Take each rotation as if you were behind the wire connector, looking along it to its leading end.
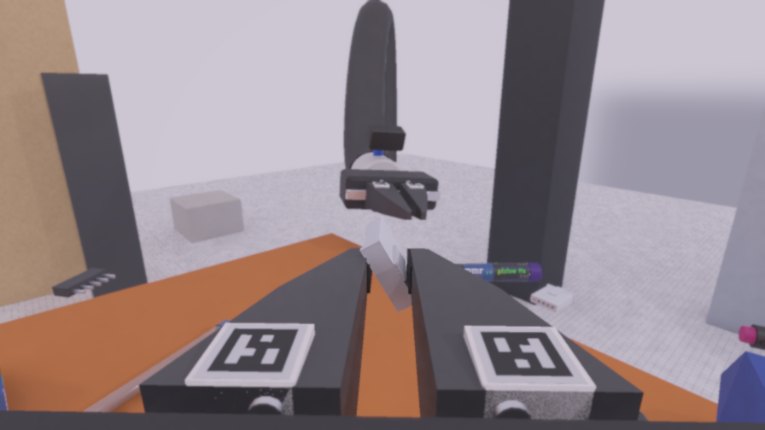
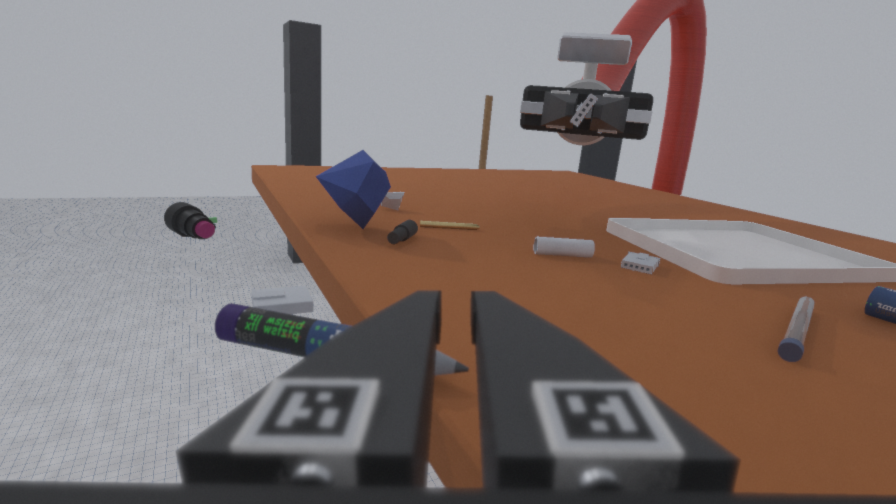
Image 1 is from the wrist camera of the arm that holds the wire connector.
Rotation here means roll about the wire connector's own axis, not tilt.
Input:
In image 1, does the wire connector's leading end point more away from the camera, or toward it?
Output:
Away
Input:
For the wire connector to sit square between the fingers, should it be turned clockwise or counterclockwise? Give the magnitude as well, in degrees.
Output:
29.3° clockwise
